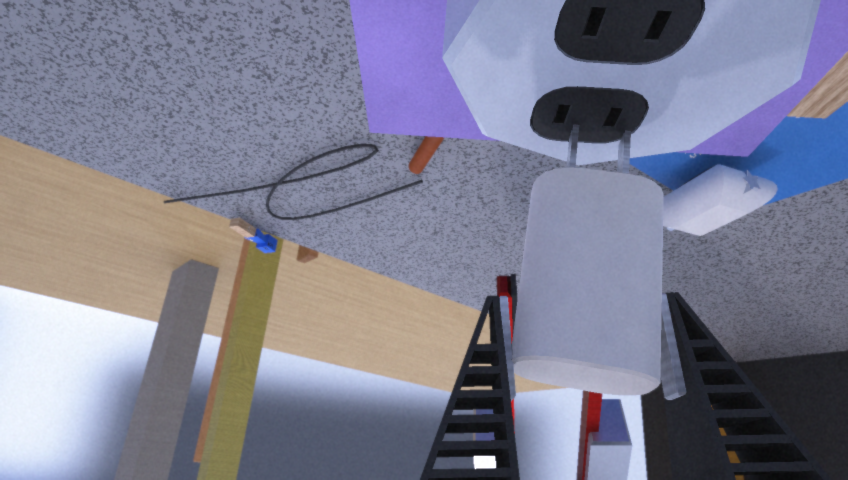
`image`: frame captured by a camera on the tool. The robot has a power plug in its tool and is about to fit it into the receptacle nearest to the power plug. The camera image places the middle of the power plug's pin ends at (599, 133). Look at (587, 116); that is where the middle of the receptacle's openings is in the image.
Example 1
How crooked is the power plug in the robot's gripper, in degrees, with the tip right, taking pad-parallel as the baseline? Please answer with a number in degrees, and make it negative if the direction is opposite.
+12
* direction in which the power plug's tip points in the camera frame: [0.19, -0.90, 0.40]
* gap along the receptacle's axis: 1 mm
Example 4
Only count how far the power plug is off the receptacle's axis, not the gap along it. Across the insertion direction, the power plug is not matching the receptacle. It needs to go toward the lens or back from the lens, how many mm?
Toward the lens, 7 mm.
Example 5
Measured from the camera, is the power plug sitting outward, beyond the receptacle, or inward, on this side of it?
Outward
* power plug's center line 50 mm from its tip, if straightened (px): (610, 322)
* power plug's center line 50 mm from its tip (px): (585, 319)
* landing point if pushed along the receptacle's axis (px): (599, 131)
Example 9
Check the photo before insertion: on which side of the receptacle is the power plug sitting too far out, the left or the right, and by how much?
The right, 3 mm
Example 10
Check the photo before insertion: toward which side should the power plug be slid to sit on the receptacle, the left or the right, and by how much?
The left, 3 mm
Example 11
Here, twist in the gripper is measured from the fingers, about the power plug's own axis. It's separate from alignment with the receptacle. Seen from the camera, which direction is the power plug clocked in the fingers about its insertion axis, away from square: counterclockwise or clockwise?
counterclockwise
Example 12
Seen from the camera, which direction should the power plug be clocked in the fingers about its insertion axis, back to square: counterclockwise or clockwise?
clockwise
